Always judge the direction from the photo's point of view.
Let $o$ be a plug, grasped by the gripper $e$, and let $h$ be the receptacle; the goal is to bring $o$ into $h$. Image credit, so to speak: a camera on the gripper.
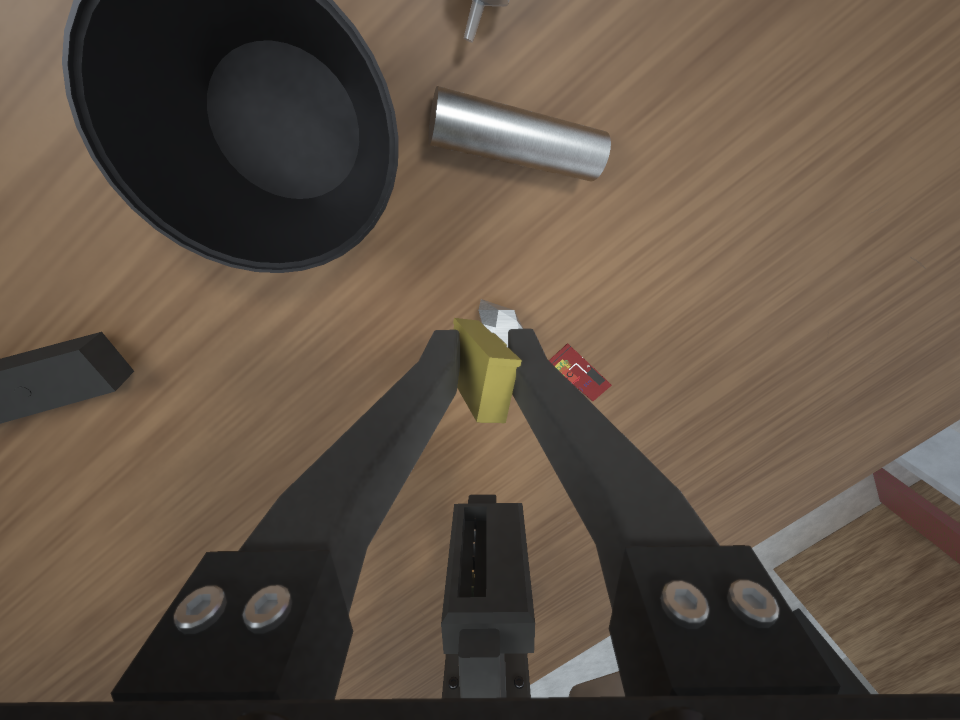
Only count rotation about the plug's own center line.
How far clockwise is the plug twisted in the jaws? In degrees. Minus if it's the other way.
-18
